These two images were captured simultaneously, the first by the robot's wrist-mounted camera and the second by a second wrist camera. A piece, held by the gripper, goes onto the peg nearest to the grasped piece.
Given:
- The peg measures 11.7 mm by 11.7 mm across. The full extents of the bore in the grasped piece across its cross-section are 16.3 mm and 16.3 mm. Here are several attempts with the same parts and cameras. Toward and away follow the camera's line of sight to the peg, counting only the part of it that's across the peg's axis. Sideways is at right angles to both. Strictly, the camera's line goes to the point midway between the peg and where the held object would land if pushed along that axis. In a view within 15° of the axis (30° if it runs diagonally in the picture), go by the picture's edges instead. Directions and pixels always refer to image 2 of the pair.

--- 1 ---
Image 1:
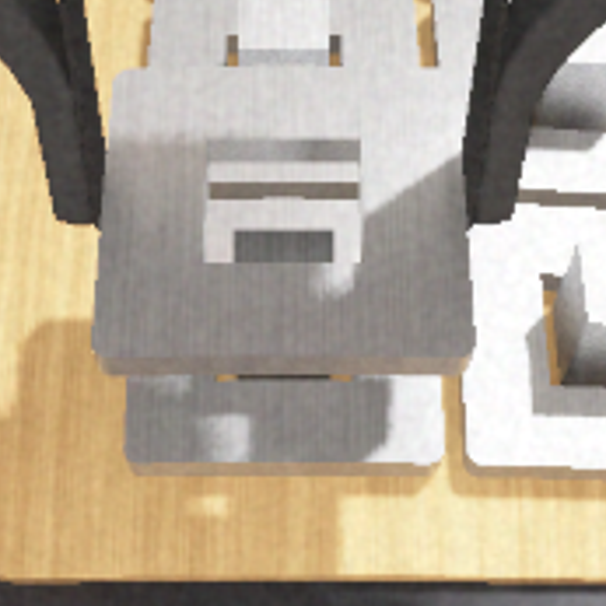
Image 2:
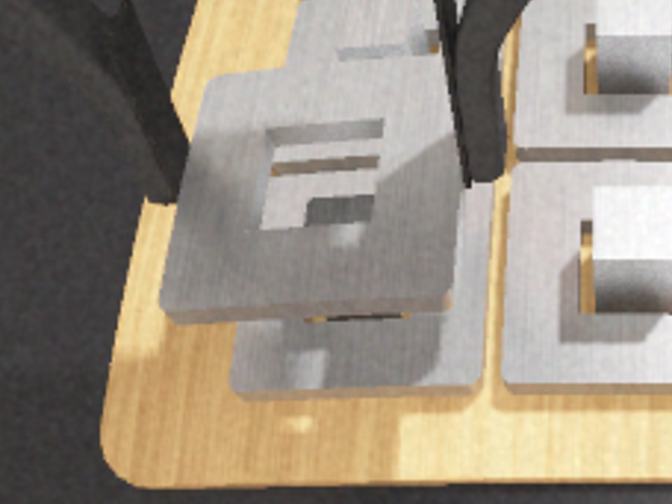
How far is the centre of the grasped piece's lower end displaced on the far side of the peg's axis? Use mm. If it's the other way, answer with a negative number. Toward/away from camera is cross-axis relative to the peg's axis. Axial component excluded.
0.0

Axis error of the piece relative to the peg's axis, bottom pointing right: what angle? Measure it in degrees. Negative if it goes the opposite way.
0

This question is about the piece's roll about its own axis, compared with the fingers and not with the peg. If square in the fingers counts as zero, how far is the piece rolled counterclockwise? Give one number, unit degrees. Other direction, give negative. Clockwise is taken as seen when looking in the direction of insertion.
0

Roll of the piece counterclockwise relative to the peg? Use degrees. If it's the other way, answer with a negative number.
0

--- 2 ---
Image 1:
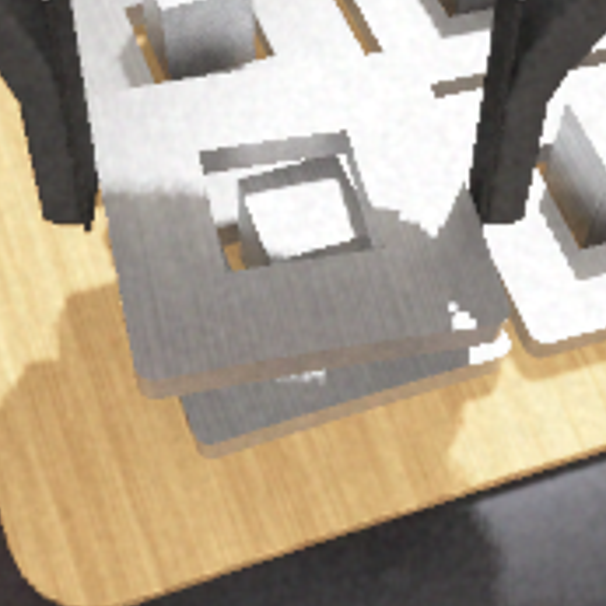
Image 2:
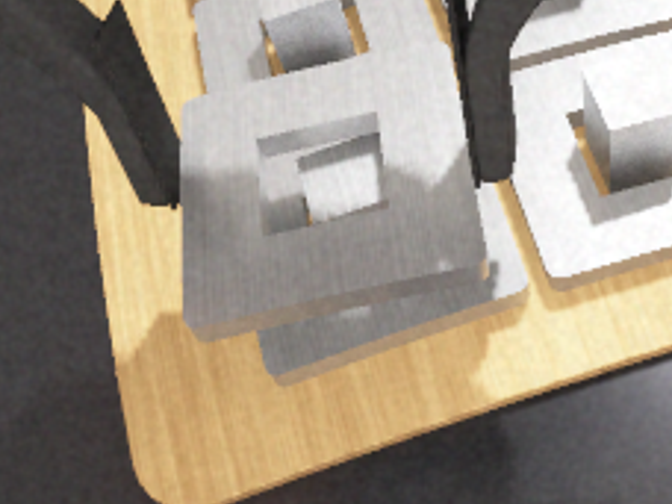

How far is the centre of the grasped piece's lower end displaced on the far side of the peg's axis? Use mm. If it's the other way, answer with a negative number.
-1.9

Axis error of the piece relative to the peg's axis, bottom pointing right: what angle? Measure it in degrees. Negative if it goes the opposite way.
-2

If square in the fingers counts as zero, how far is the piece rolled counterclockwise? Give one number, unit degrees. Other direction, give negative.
12

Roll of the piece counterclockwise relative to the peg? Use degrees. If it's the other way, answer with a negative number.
-7
